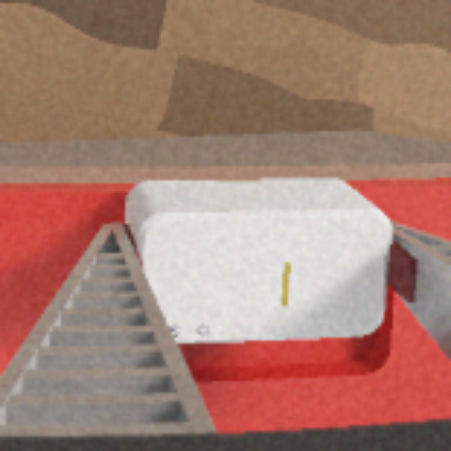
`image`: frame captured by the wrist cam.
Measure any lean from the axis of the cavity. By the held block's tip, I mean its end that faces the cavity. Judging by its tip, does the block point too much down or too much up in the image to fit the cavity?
up

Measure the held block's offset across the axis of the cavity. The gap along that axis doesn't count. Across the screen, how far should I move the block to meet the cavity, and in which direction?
8.7 mm to the right

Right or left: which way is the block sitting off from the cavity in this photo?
left

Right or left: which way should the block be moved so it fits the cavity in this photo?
right

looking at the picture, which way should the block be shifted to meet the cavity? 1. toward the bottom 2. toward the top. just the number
1

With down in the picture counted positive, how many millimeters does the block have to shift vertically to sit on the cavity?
14.3 mm

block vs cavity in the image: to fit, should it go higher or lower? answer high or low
low
